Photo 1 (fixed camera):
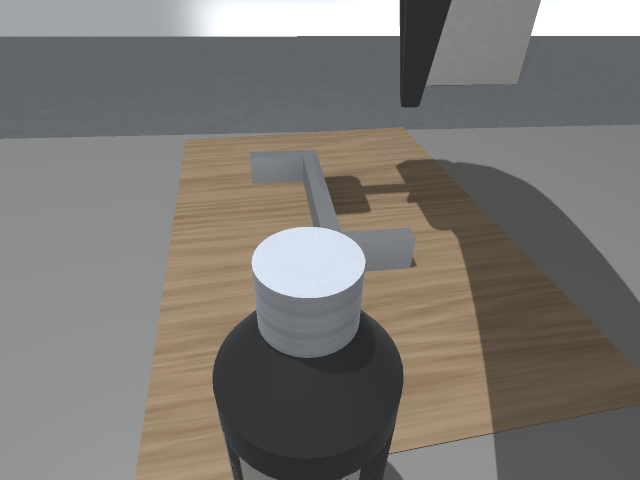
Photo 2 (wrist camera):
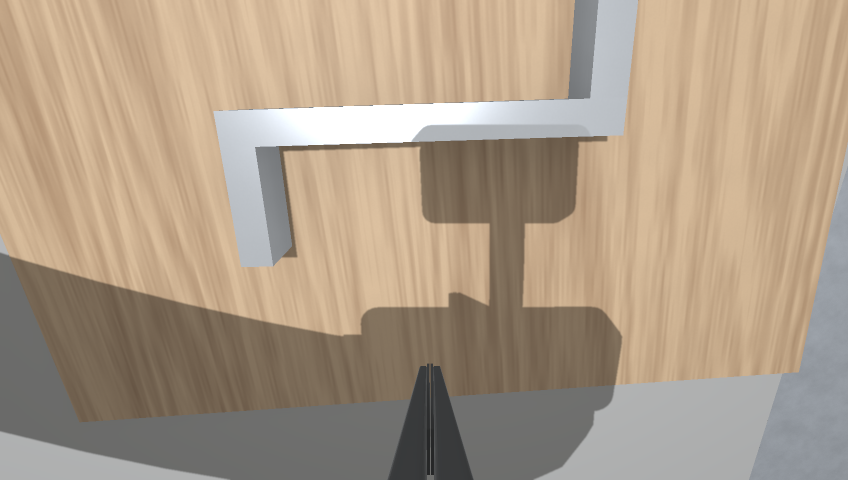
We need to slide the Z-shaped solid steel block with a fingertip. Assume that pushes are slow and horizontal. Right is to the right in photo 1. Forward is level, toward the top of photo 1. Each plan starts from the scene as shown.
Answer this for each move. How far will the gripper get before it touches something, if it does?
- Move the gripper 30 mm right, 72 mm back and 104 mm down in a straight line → About 118 mm
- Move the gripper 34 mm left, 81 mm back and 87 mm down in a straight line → About 107 mm
